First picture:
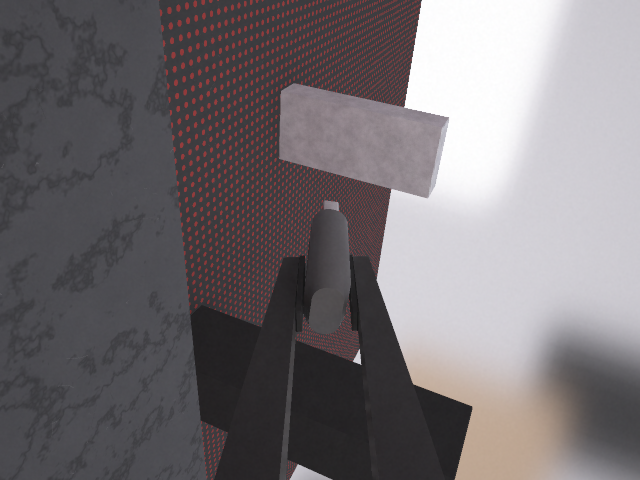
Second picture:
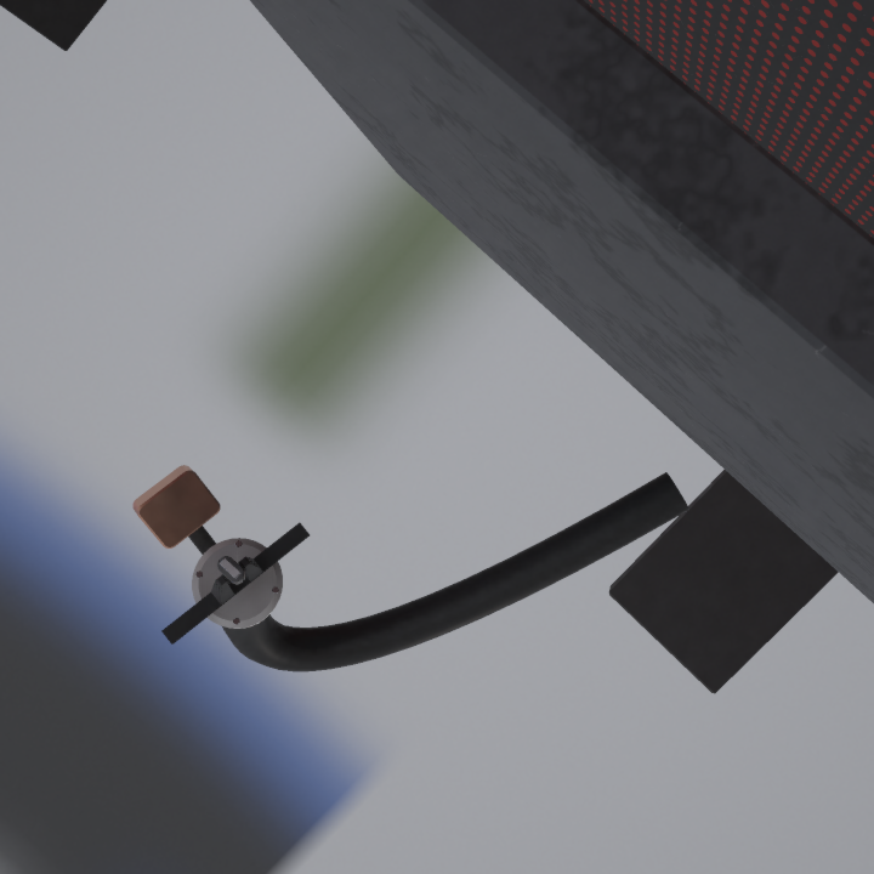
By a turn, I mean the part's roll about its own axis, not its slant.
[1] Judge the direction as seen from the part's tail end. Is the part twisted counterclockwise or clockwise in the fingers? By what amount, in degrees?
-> clockwise, 8.6°

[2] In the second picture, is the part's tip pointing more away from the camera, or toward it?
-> toward

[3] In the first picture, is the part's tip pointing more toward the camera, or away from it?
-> away

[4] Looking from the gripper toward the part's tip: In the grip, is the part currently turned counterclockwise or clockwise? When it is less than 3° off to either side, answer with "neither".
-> clockwise

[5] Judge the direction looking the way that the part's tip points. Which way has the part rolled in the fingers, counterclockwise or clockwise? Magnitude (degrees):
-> clockwise, 8.6°
